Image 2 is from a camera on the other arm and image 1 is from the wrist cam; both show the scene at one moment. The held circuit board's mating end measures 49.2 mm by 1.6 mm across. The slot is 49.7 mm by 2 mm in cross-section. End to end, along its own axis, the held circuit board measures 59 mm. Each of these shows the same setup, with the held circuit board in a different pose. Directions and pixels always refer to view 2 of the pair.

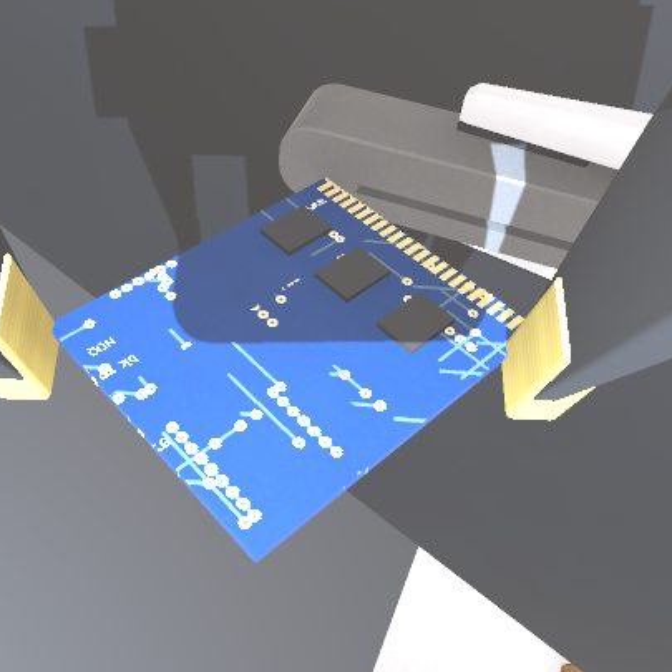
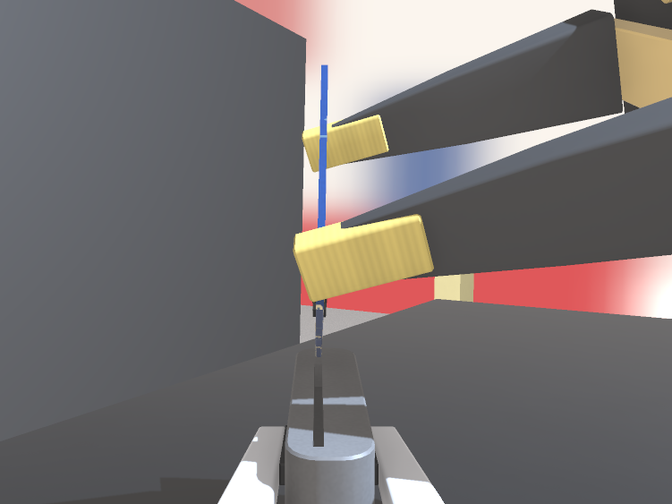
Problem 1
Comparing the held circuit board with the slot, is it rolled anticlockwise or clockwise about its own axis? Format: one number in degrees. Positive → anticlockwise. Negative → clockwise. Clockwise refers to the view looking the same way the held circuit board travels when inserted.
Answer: 0
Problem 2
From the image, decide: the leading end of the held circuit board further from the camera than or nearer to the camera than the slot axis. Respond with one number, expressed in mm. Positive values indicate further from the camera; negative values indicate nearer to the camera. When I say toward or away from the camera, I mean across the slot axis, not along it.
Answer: 9
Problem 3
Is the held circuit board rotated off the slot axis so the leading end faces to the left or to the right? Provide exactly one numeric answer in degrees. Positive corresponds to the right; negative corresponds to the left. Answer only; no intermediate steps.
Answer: -1
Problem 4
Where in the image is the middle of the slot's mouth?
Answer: (318, 397)
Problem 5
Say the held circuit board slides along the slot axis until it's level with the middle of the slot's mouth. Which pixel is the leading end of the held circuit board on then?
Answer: (318, 384)
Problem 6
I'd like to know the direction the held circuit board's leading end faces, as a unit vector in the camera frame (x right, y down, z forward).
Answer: [-0.02, 0.92, -0.39]
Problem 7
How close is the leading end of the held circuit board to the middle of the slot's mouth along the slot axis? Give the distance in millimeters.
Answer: 11 mm

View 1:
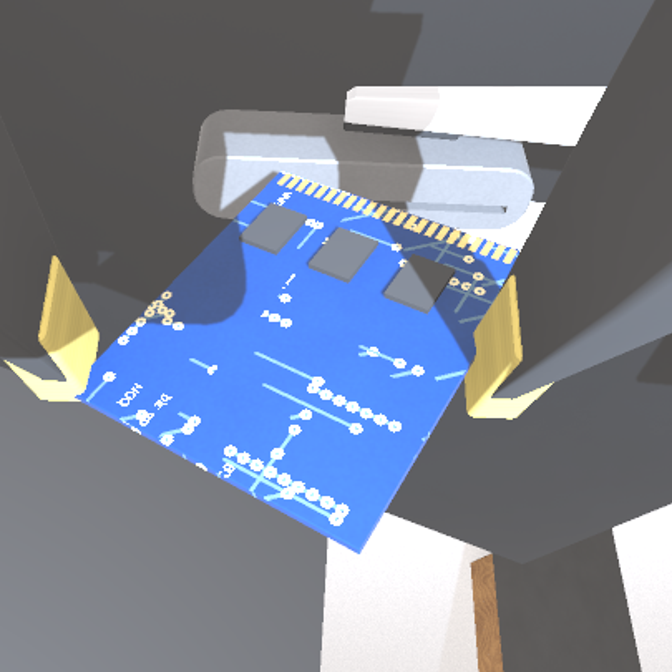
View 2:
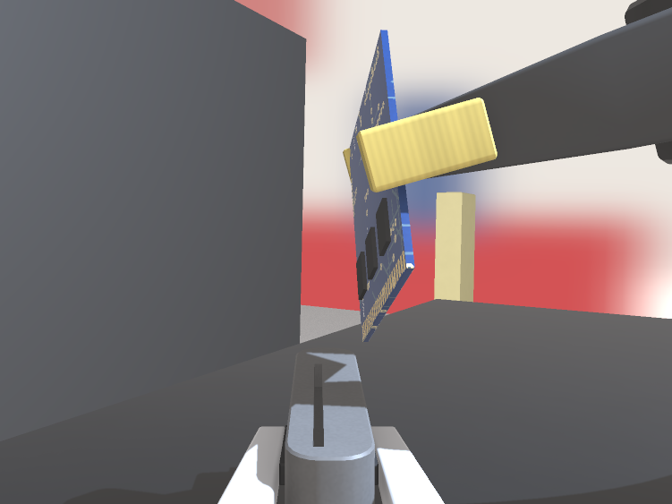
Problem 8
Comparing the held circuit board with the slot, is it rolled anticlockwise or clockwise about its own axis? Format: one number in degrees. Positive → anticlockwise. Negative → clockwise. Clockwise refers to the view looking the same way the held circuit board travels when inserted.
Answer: 6
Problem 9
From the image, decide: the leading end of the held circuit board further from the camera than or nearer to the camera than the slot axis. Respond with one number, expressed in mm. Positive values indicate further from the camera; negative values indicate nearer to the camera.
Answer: 2
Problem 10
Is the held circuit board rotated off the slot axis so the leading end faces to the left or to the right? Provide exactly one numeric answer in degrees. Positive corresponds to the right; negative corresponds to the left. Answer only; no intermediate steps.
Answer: 4
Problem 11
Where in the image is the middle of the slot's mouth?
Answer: (318, 397)
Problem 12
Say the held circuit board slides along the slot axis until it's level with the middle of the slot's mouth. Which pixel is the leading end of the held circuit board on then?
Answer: (383, 395)
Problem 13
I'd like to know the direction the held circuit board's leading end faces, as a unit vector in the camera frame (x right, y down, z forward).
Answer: [0.03, 0.89, -0.45]
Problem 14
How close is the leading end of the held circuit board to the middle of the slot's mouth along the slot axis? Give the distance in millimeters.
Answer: 19 mm

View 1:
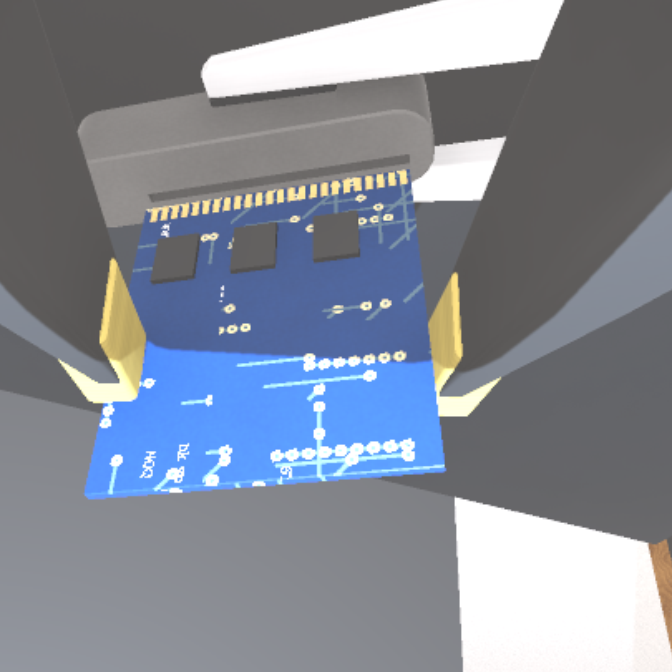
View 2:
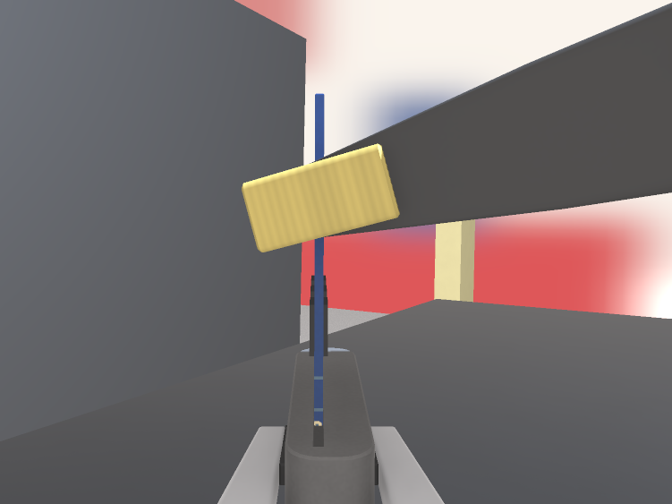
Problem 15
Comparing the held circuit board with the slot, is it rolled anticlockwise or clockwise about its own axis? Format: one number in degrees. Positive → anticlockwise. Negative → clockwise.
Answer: 0
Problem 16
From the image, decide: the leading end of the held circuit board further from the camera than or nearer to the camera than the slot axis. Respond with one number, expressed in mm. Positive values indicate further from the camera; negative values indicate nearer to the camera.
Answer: 0
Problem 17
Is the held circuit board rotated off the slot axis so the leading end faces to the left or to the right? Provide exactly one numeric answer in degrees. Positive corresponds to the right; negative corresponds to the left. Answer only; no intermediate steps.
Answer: 0
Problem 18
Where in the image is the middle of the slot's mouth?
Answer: (318, 397)
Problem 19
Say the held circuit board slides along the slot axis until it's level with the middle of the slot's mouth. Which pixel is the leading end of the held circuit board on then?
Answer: (318, 397)
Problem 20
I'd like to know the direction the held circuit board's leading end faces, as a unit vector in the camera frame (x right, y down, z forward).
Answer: [0.00, 1.00, 0.07]
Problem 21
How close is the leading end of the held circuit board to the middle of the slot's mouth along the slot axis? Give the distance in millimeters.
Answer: 4 mm

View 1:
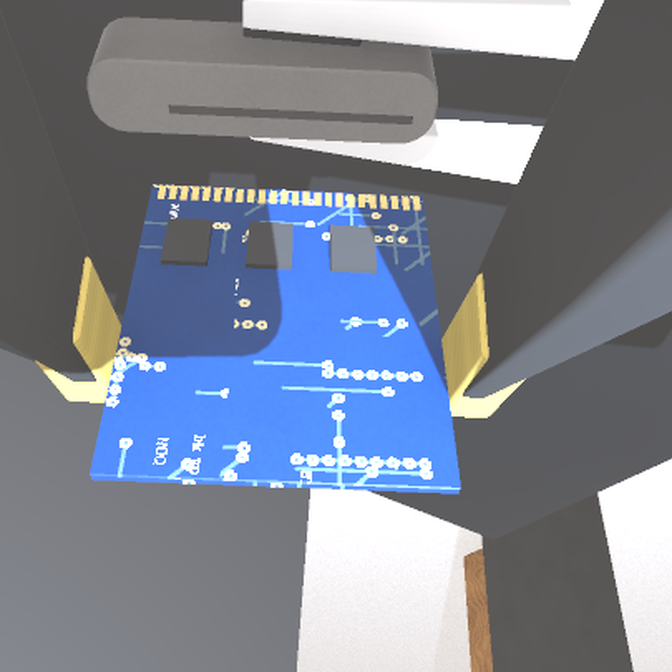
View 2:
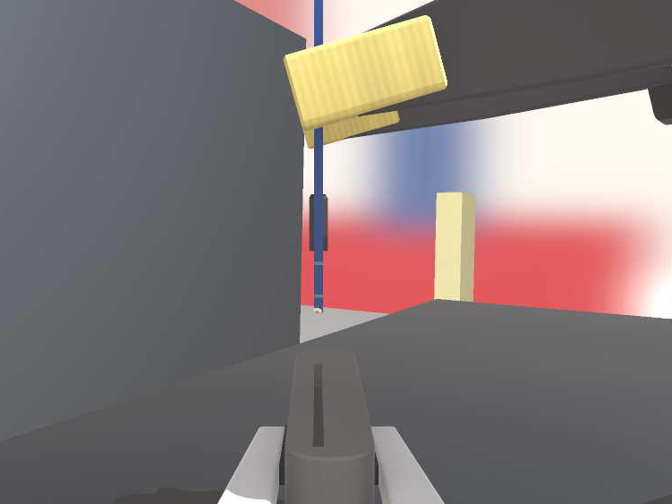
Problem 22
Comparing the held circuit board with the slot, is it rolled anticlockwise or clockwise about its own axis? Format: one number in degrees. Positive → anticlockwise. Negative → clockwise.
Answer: 0
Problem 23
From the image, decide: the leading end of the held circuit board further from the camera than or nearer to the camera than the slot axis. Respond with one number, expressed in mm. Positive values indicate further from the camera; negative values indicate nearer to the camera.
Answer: 0
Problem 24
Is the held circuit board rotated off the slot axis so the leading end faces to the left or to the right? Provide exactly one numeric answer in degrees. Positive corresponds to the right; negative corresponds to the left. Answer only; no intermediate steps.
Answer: 0
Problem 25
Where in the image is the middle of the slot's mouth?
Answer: (318, 397)
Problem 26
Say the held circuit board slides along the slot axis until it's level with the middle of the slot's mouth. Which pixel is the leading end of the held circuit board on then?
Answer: (318, 397)
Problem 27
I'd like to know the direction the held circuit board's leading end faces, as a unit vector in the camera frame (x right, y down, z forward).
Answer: [0.00, 1.00, 0.07]
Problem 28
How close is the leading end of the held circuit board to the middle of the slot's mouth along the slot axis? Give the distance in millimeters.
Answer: 24 mm

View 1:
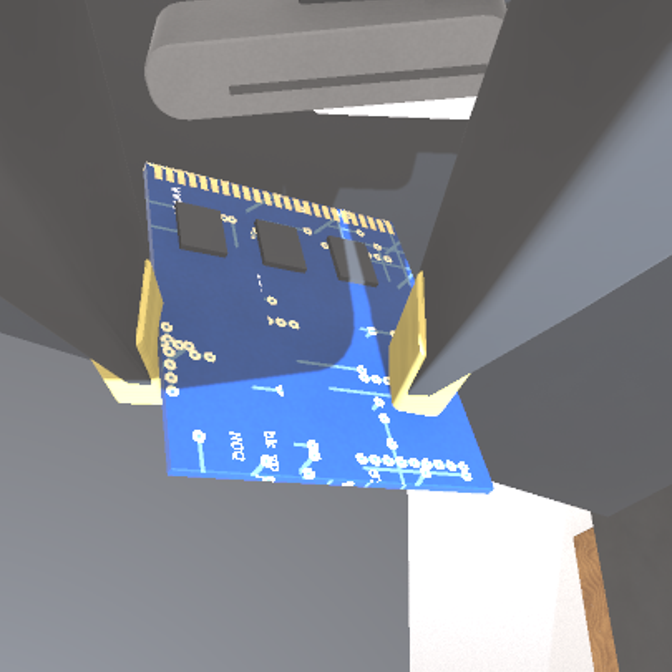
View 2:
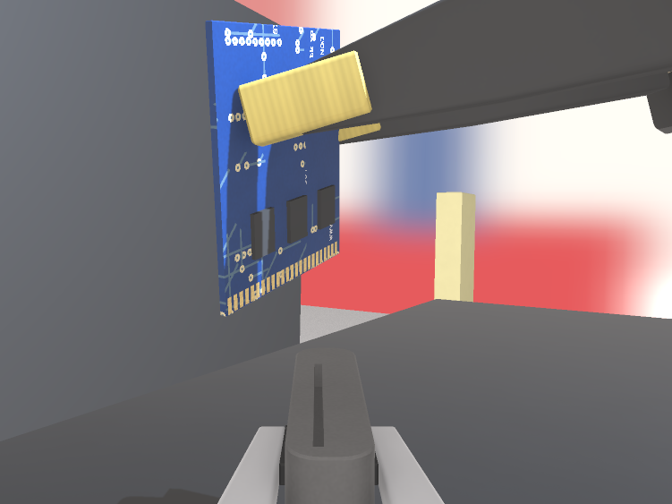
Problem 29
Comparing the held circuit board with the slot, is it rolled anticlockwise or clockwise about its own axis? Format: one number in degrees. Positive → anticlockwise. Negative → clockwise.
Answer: -31
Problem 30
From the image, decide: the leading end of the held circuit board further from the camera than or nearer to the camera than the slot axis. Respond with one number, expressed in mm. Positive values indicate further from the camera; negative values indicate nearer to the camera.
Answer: 16
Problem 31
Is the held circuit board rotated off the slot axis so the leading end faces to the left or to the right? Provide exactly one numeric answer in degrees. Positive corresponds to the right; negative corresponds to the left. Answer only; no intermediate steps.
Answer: 1
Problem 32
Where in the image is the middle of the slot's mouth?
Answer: (318, 397)
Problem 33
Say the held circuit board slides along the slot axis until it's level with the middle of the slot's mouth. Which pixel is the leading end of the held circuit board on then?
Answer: (288, 375)
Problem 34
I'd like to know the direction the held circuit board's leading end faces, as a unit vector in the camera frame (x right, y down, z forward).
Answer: [0.01, 0.97, 0.26]
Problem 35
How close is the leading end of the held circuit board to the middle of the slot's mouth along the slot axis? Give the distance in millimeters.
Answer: 24 mm
